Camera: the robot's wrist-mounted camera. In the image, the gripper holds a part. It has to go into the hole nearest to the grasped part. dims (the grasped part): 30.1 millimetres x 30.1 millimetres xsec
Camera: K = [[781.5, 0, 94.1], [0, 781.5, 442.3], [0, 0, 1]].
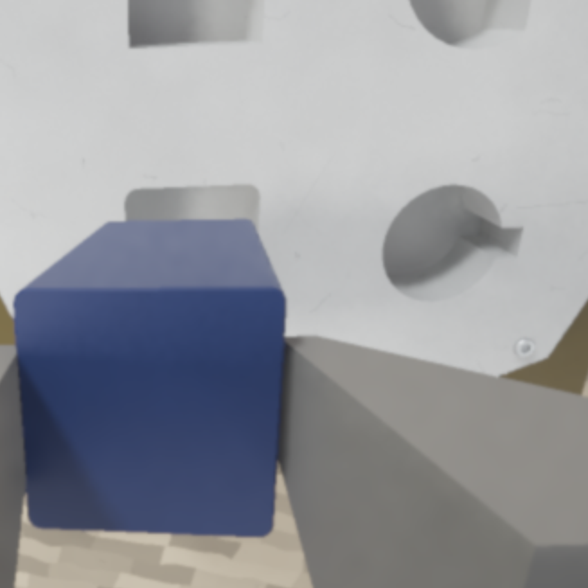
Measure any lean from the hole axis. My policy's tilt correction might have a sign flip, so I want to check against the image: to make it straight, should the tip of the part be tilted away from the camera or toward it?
The tip should be tilted toward the camera.
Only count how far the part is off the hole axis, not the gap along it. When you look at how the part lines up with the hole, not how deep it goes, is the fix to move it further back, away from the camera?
Yes
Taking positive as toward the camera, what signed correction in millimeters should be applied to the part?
-5.0 mm
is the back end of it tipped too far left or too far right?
left
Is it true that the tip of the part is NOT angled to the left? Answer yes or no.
yes
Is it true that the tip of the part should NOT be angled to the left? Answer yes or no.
no
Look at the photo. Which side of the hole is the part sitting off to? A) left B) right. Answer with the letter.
A
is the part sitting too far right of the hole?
no
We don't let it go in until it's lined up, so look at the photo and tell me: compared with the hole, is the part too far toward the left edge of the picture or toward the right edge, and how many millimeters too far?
Toward the left edge, 5.8 mm
